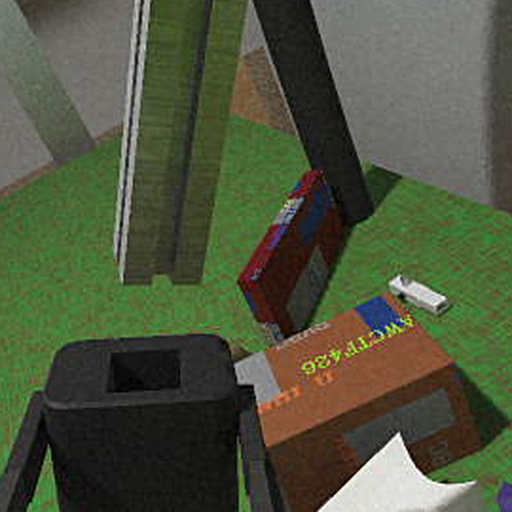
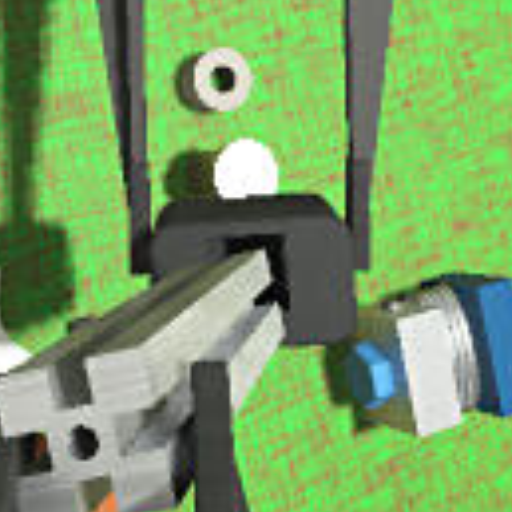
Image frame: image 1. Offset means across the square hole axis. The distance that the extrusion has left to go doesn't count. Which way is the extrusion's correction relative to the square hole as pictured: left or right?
Left
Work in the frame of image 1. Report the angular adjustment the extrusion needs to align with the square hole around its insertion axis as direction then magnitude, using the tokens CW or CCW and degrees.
CW 10.8
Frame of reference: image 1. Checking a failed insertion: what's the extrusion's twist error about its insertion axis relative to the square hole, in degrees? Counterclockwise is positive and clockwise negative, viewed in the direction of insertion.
10.8°
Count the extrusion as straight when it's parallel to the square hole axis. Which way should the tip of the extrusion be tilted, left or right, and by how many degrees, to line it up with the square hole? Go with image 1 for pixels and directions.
Right, 9.3 degrees
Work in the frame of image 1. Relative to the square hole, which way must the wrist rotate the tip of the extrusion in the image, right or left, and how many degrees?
Right, 9.3 degrees
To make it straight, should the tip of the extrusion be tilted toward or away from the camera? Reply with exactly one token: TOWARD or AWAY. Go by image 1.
TOWARD
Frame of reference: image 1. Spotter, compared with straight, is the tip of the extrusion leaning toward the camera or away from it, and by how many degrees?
Away from the camera, 5.3°
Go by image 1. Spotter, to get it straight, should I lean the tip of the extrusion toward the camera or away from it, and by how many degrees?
Toward the camera, 5.3°
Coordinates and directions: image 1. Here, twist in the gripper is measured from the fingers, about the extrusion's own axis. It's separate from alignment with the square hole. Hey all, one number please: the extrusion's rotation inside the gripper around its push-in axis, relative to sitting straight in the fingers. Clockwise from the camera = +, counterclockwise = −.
-10.4°
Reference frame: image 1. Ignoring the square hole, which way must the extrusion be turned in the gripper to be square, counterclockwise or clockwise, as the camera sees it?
It must be turned clockwise in the gripper.
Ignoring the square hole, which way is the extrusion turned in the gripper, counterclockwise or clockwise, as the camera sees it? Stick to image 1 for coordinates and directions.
It's turned counterclockwise in the gripper.
